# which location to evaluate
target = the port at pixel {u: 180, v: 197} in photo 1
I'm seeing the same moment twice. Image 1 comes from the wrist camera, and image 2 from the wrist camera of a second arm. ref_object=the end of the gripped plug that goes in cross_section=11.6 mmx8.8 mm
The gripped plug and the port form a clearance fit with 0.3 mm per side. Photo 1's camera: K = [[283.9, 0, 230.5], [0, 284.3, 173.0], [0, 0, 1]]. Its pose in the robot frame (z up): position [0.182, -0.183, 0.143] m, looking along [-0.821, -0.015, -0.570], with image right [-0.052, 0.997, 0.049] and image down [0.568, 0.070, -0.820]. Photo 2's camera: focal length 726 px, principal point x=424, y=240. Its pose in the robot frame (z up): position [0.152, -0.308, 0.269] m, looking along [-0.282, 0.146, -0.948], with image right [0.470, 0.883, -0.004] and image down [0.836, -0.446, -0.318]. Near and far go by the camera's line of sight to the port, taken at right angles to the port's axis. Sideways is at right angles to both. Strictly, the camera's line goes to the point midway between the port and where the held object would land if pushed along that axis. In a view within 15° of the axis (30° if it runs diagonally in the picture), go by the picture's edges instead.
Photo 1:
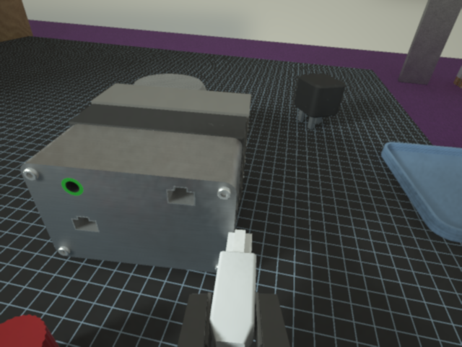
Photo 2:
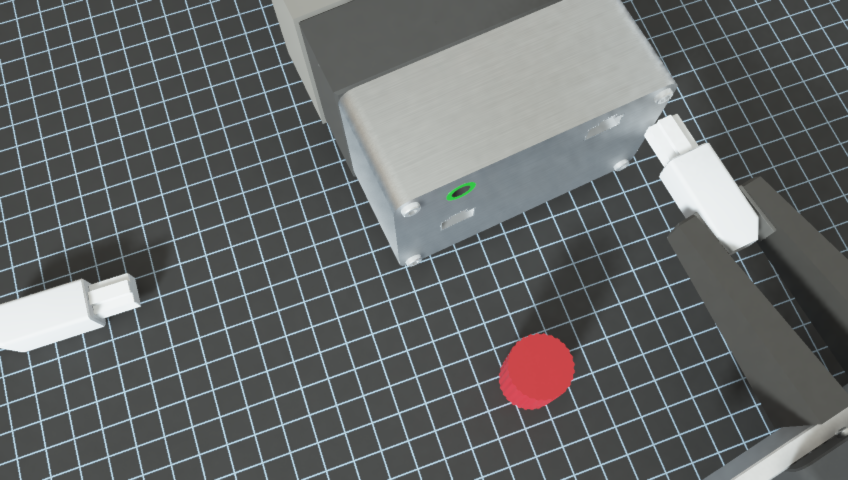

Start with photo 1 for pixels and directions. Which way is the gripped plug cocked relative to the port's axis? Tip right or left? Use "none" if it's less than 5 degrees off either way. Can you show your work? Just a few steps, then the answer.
Tip at x=240, y=237
30 mm back along its center line: x=235, y=292
If it were straight, that would be at x=235, y=292
The difference has a component of 0.0 px right
At about 2.42 px/mm, that's 0.0 / 2.42 = 0.0 mm
Its back end leans asin(0.0 / 30) = 0° that way
Answer: none
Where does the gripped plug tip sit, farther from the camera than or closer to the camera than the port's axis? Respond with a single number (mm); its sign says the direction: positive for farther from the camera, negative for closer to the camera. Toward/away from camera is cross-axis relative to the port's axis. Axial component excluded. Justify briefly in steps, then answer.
Photo 1: tip at x=240, y=237, port at x=180, y=197
Photo 2: tip at x=660, y=124, port at x=603, y=127
Let g be the gap along the axis, d the offset away from photo 1's camera, and s the offset to the right in photo 1
s ≈ 31.7 mm
In photo 1 it looks 8.7 mm out along the axis: 0.67 g + 0.73 d - 0.13 s = 8.7
In photo 2 it looks 9.8 mm out along the axis: 0.95 g + 0.25 d + 0.17 s = 9.8
Solving: g = 0.0 mm, d = 17.5 mm
Answer: 17.5
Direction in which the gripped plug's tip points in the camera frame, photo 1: [0.09, -0.56, 0.82]
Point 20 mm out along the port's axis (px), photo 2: x=636, y=178
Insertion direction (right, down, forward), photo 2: [-0.43, -0.85, 0.29]
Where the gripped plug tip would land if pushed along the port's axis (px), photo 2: x=660, y=123
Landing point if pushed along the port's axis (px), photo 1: x=240, y=237
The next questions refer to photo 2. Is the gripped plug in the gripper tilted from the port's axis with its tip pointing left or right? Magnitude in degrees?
0 degrees
